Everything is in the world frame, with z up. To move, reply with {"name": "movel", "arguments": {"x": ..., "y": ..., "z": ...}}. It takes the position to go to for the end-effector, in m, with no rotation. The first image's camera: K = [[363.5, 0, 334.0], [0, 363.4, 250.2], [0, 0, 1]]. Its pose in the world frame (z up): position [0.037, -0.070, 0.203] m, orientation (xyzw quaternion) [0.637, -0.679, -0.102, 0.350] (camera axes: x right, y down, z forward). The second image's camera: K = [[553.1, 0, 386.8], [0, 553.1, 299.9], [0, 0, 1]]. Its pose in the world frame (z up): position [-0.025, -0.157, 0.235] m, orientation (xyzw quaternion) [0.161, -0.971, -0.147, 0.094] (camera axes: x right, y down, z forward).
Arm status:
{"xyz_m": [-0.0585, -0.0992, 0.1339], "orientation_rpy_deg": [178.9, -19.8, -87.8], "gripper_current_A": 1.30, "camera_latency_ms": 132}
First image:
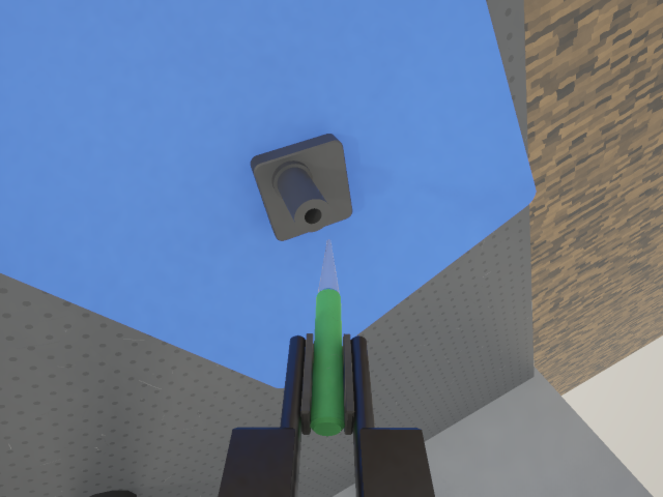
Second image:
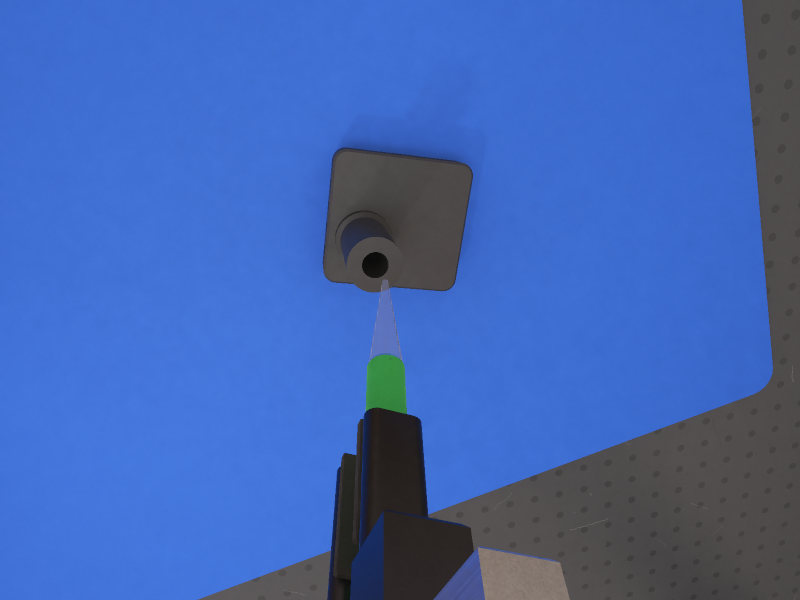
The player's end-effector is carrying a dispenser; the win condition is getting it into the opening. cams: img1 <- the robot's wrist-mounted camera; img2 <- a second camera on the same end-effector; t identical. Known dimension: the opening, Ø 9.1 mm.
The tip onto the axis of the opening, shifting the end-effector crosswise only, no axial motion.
{"name": "movel", "arguments": {"x": -0.0583, "y": -0.0985, "z": 0.1339}}
